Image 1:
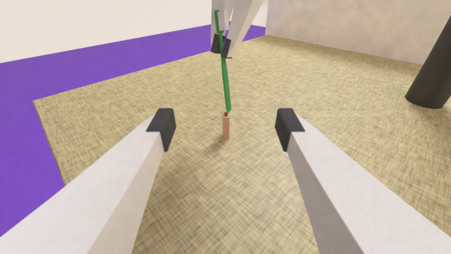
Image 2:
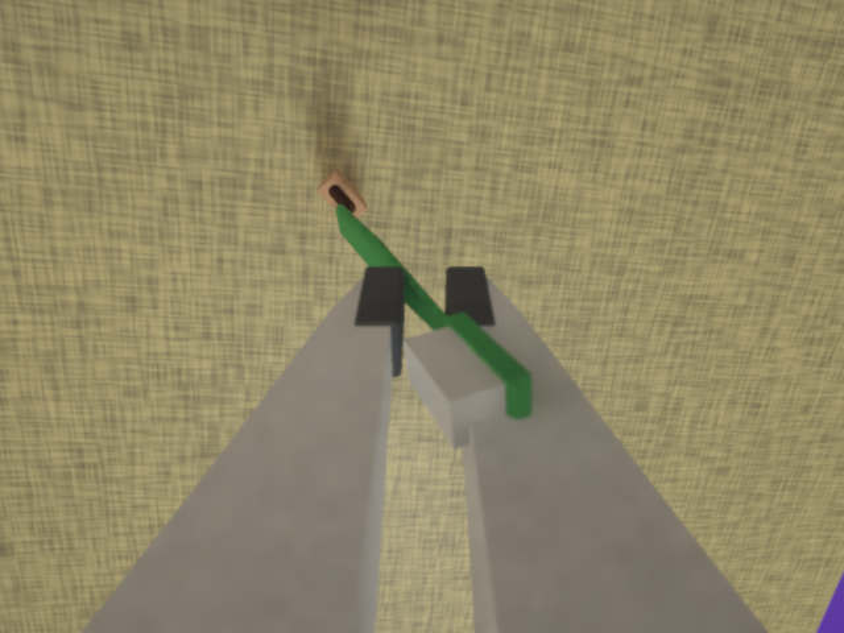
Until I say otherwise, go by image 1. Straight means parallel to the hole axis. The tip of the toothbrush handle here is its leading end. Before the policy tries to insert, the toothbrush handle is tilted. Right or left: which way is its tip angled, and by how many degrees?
Right, 6 degrees
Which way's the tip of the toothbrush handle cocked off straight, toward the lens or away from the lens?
Toward
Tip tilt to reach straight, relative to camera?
12° away from the camera.
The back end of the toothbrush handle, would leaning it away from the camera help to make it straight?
No
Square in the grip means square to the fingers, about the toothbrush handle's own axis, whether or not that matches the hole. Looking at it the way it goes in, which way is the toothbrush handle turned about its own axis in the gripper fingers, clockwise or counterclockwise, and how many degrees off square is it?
7° counterclockwise
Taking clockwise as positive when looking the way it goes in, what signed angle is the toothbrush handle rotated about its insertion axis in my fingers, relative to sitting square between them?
-7°
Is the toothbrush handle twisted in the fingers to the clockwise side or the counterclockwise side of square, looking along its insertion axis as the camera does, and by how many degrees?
the counterclockwise side, 7 degrees
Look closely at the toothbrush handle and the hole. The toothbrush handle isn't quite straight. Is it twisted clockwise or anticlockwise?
clockwise
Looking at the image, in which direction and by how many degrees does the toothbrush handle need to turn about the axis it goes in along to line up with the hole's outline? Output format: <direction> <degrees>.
counterclockwise 32
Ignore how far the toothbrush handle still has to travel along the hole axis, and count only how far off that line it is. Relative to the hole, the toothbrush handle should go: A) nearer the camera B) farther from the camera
A
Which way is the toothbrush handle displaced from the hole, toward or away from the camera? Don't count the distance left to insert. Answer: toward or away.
away
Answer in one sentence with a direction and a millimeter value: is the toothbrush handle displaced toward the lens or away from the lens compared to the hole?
It is displaced 4.2 mm away from the lens.
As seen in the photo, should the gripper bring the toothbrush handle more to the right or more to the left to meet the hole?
It should bring it more to the left.
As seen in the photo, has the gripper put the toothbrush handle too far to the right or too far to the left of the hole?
It has put it too far to the right.
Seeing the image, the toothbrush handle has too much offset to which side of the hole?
The right
